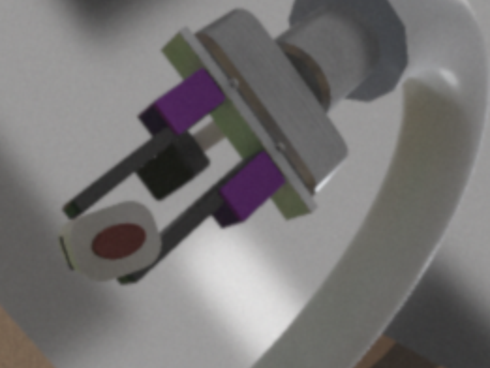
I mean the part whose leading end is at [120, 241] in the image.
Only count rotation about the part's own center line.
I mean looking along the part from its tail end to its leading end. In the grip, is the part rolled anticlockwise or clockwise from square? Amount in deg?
19 degrees anticlockwise
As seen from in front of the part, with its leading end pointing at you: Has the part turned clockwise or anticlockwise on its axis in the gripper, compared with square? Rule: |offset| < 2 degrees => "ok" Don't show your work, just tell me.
Clockwise
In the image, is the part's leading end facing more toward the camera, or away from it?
Toward
